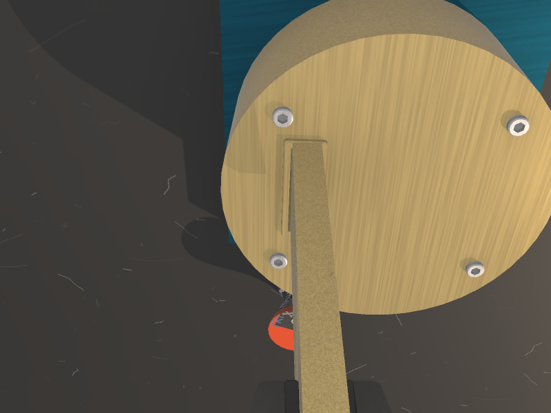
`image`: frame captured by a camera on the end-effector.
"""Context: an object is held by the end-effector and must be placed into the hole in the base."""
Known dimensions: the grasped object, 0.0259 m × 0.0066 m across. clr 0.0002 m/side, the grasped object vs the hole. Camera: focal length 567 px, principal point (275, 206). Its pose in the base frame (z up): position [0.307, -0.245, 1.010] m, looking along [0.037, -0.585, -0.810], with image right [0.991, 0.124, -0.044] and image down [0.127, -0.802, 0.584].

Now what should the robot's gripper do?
Swing the object's back end 2.4° left and 6.0° towards the camera, pivoting on its tip. Move the object 1 mm left and 8 mm away from the camera. Then push it straight in.

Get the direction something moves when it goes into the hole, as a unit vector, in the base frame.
[0.00, 0.00, -1.00]

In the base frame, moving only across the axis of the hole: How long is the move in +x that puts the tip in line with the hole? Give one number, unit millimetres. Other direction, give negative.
1

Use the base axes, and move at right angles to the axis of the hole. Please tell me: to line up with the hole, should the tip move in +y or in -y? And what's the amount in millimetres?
-y, 8 mm

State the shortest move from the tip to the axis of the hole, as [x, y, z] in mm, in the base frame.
[0.6, -7.8, 0.0]

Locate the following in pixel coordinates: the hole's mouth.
(302, 192)

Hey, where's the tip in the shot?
(305, 186)

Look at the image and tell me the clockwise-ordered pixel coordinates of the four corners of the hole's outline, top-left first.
(291, 148), (319, 149), (313, 232), (287, 231)

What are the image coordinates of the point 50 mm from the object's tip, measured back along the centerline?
(316, 369)

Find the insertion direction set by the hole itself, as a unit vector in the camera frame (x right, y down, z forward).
[0.04, -0.58, 0.81]

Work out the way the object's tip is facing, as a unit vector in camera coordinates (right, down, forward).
[0.00, -0.67, 0.75]

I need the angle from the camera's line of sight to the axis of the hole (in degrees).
34.4°

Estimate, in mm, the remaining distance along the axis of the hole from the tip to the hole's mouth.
9 mm

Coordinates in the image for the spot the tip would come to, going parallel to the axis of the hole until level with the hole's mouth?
(305, 167)

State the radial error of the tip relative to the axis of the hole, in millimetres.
8 mm
